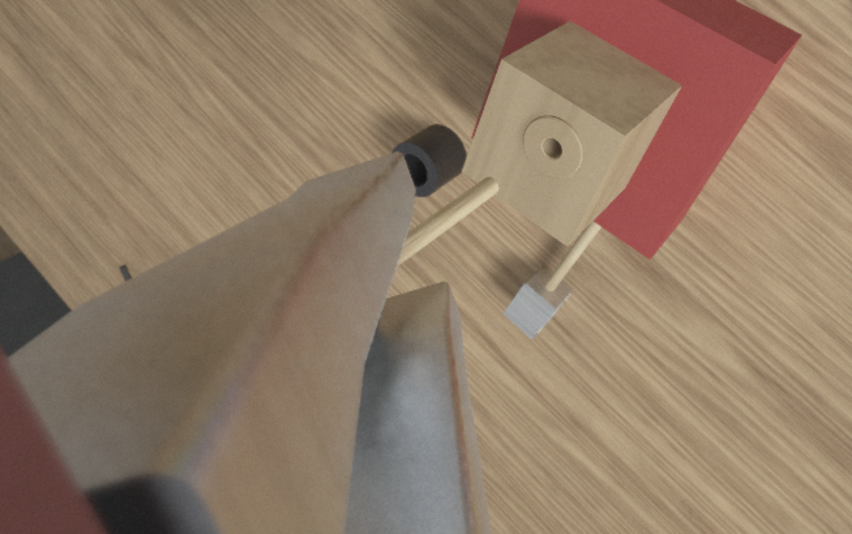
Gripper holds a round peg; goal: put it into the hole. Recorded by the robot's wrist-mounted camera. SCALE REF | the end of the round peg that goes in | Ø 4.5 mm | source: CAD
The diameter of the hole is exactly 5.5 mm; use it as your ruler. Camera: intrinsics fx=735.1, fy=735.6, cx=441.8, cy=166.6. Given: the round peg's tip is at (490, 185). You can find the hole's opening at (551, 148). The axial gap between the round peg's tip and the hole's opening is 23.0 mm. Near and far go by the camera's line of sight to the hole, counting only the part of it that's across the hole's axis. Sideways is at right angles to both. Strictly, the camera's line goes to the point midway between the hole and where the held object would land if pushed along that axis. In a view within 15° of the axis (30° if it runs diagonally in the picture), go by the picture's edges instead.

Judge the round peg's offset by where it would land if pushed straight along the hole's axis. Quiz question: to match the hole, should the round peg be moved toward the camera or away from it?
Toward it

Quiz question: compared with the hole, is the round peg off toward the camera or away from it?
Away from it

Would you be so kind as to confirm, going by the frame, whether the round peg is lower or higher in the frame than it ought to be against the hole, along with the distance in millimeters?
Higher, 1.9 mm

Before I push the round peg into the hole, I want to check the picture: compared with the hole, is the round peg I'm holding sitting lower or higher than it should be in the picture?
higher

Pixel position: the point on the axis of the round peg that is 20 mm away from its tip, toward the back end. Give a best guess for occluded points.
(440, 222)

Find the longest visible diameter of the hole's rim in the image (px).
21

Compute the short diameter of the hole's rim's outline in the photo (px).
17

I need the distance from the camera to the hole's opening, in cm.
19.1 cm

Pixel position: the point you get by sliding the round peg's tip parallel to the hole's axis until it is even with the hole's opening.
(539, 148)
